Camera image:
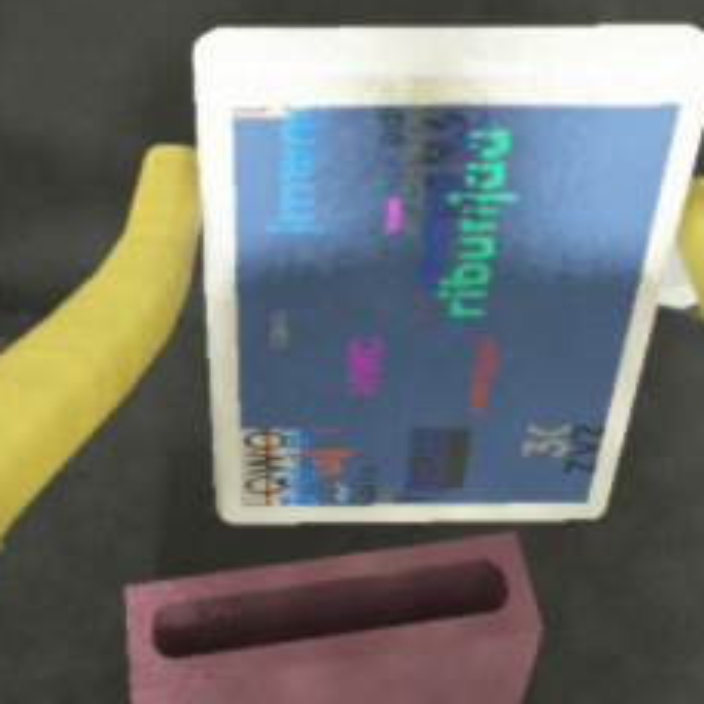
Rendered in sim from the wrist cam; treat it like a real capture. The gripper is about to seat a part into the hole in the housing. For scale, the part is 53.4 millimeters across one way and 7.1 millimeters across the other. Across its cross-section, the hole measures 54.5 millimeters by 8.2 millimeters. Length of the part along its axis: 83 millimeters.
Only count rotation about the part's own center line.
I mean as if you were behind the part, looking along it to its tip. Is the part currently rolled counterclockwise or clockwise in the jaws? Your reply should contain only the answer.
Counterclockwise
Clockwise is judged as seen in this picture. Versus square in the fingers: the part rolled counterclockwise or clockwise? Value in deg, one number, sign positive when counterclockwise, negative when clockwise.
4
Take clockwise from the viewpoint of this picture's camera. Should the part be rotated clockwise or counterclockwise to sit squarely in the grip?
Clockwise
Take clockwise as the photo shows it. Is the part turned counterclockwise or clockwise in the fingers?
Counterclockwise
